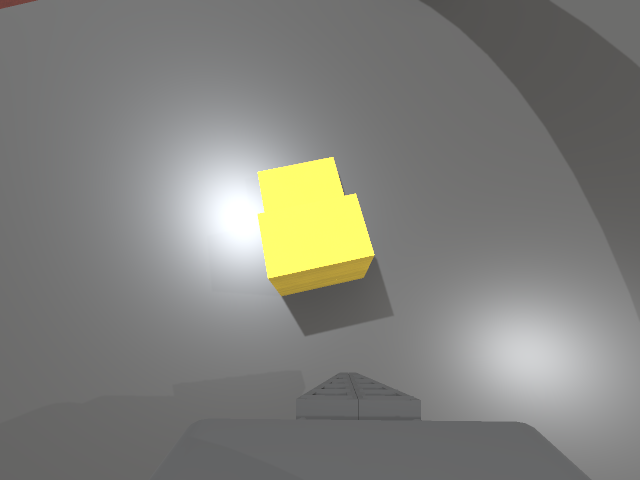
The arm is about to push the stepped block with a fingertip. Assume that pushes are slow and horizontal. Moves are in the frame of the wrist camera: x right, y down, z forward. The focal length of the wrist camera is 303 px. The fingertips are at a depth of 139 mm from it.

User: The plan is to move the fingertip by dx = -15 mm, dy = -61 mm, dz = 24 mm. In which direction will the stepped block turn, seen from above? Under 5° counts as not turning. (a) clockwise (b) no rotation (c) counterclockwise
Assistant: b

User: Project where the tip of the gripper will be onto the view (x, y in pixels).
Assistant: [316, 247]

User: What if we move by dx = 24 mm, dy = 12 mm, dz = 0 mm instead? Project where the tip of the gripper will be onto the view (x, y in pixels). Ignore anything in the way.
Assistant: [401, 408]

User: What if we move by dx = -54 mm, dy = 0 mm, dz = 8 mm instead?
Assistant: [235, 374]

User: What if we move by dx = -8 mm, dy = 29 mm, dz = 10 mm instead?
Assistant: [330, 432]

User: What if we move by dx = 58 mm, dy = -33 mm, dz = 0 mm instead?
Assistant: [473, 311]
